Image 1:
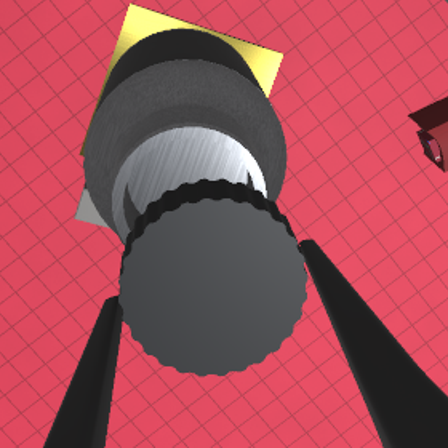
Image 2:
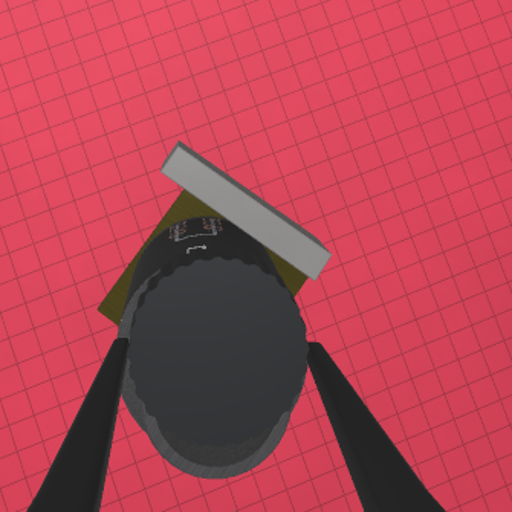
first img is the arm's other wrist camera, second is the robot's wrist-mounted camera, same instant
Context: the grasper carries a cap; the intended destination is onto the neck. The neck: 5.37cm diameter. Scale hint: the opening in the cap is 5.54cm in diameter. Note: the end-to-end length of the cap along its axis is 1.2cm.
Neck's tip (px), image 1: (189, 201)
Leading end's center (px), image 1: (210, 263)
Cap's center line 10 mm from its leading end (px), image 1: (213, 284)
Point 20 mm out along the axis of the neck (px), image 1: (193, 240)
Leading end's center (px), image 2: (216, 332)
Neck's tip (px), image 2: (216, 400)
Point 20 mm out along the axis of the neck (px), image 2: (221, 442)
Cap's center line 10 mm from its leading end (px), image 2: (218, 347)
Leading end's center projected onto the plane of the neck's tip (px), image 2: (216, 332)
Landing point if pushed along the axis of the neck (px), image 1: (210, 262)
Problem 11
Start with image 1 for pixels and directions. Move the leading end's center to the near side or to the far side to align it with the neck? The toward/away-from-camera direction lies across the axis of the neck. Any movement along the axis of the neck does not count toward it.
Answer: Near side
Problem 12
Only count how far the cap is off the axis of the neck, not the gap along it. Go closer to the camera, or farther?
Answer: Closer.
